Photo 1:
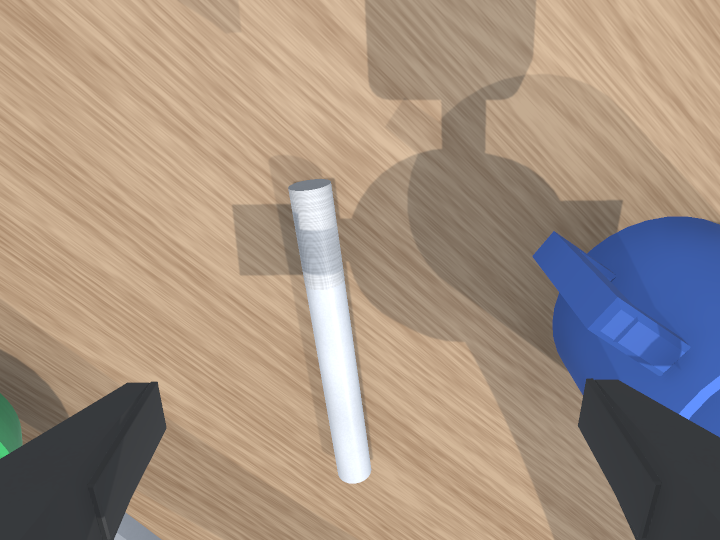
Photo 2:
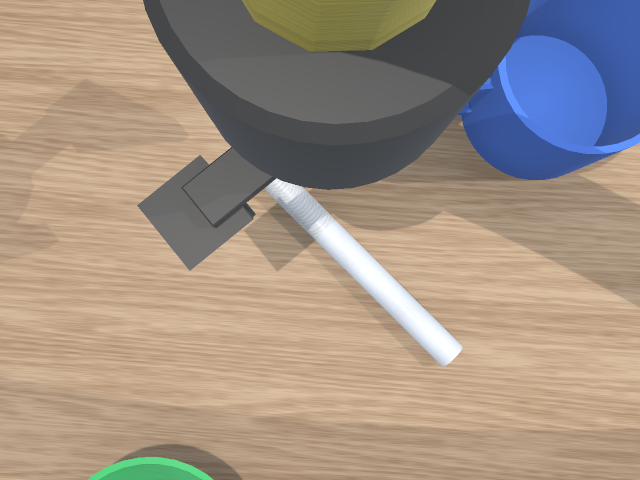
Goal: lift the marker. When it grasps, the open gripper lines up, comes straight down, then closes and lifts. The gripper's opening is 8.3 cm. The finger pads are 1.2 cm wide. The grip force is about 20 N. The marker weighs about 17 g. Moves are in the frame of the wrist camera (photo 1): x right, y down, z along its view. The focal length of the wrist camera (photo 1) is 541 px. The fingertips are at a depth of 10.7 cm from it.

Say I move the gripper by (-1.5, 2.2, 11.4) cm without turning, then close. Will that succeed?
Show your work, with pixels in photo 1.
Open fingertips: (227, 389) and (429, 388)
Their height above the table: 2.3 cm
Way in: clear.
Between the pads: nothing. They close 0.7 cm short of it.
Answer: No.
